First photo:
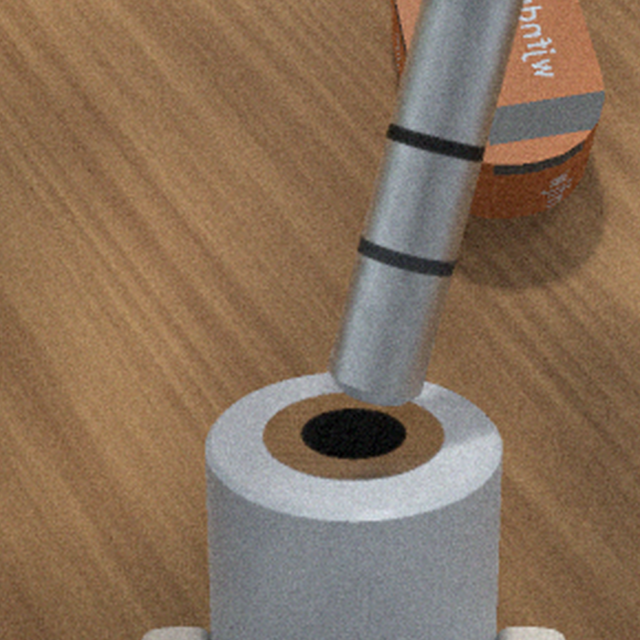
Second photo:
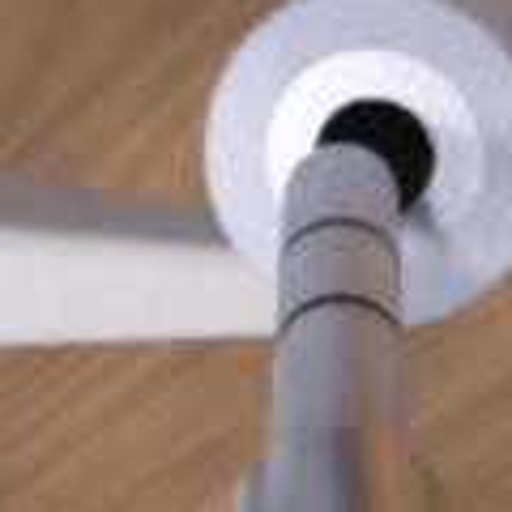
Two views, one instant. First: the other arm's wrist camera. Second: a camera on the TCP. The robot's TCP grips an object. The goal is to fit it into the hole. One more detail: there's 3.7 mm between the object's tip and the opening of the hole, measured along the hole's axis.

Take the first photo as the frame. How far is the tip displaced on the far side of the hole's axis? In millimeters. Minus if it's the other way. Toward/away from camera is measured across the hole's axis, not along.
-1.4
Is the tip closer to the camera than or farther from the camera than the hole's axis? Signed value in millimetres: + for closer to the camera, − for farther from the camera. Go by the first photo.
1.4
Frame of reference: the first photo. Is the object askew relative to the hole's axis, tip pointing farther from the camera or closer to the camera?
closer
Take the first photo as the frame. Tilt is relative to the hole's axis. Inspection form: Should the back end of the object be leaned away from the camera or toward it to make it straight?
The back end should be leaned 9° toward the camera.
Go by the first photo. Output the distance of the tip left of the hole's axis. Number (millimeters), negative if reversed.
-1.1
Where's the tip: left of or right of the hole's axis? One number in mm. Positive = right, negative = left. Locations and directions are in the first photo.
1.1
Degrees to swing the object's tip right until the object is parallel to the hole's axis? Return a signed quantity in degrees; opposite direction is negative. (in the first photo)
14
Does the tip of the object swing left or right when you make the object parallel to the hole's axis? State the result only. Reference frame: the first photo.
right
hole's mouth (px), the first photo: [353, 433]
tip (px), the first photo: [370, 393]
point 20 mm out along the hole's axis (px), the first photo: [353, 145]
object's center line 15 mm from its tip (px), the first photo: [428, 171]
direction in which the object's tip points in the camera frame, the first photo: [-0.25, 0.97, 0.08]
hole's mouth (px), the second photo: [374, 157]
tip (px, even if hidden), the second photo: [338, 188]
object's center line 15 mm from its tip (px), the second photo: [340, 334]
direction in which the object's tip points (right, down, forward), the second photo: [0.01, -0.29, 0.96]
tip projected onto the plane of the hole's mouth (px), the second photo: [347, 173]
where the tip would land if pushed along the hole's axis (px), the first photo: [370, 444]
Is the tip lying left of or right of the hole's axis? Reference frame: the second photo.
left
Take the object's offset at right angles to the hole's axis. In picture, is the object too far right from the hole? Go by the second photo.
No
